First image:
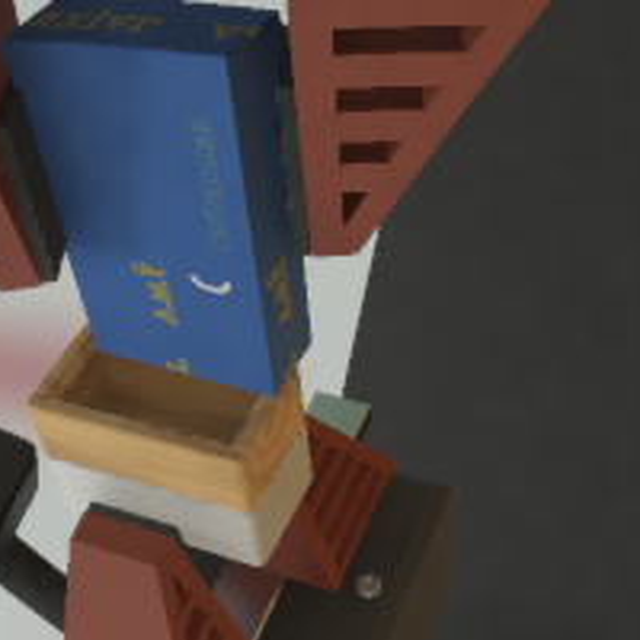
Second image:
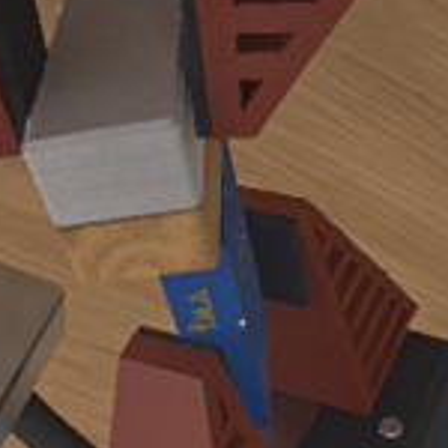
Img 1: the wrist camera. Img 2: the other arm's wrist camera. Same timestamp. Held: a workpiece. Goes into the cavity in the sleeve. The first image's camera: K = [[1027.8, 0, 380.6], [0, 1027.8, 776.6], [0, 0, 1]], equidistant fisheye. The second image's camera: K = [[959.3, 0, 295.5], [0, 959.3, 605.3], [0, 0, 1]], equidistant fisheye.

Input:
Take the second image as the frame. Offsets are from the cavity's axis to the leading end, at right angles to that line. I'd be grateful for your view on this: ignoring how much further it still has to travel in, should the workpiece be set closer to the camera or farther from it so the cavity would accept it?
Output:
closer
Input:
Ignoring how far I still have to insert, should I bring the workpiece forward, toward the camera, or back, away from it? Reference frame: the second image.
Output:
I should bring it forward.
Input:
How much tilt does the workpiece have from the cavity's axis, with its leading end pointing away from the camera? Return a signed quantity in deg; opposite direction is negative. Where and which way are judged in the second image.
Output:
0
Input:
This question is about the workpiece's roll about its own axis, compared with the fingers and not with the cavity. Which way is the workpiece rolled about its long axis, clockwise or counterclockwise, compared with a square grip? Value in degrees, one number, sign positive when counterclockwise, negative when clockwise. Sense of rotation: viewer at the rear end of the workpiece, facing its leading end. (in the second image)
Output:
-26
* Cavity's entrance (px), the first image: (158, 384)
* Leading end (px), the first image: (203, 346)
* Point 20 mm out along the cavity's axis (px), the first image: (127, 270)
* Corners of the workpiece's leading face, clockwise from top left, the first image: (139, 300), (312, 343), (275, 399), (98, 352)
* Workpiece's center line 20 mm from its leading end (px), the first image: (176, 223)
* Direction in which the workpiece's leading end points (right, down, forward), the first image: [0.02, 0.36, 0.93]
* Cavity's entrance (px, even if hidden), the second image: (156, 189)
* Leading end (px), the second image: (189, 187)
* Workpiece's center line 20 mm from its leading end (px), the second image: (214, 277)
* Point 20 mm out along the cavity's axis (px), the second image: (186, 283)
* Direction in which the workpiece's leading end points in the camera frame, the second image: [-0.11, -0.37, -0.92]
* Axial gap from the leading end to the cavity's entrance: 5.9 mm
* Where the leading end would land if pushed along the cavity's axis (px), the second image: (181, 157)
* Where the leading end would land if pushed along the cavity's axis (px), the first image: (210, 377)
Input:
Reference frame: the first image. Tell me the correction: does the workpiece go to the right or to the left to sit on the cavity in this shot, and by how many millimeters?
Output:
To the left, 6.7 millimeters
